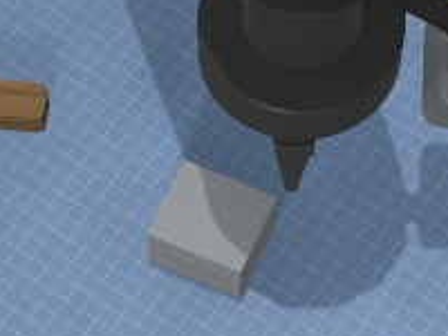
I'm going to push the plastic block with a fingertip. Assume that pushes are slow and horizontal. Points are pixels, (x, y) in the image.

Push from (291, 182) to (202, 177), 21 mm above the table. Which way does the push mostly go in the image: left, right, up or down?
left

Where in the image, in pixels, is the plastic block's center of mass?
(212, 229)

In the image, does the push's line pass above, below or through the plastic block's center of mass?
Above it

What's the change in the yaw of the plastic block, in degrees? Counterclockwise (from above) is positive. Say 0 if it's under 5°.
13
